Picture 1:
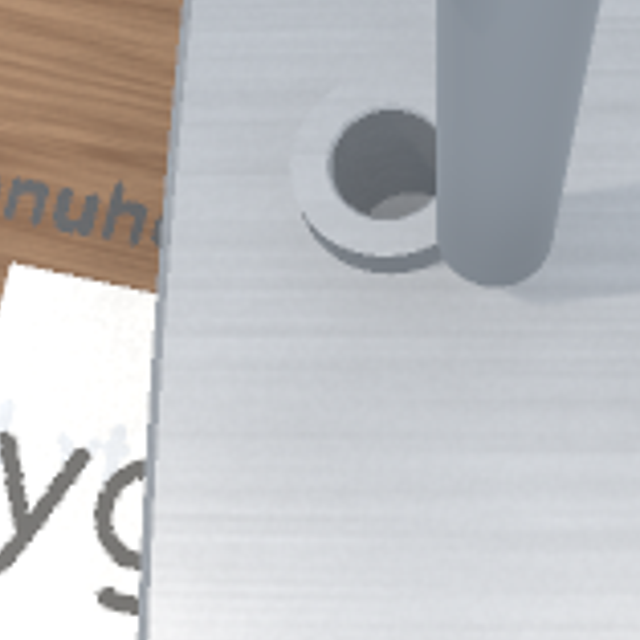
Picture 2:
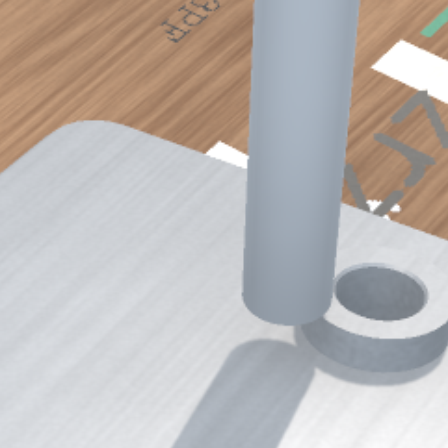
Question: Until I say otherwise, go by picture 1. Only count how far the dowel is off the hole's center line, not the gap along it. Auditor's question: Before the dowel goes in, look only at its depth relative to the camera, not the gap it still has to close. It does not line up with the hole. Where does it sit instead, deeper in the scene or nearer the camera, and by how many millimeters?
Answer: Nearer the camera, 10.0 mm
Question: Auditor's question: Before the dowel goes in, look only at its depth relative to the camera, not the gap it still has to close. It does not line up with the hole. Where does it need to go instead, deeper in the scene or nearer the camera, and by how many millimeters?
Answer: Deeper in the scene, 10.0 mm
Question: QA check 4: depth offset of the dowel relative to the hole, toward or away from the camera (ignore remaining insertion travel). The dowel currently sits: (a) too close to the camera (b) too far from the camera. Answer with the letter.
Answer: a
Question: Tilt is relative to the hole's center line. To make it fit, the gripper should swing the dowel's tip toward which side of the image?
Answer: Right
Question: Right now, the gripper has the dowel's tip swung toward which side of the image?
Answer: Left
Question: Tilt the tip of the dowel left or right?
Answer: Right
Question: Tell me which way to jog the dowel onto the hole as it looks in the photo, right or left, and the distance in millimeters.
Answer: Left, 8.5 millimeters
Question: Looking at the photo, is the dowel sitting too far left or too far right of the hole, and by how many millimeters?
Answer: Too far right, 8.5 mm
